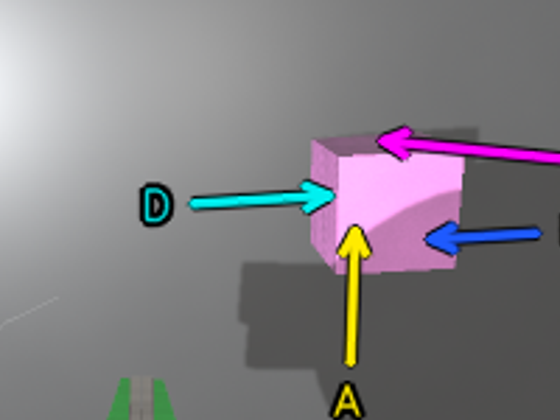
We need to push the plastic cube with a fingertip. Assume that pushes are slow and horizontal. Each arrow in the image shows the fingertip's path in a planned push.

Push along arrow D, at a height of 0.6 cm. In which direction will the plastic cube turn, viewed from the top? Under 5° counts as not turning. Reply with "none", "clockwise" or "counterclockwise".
none
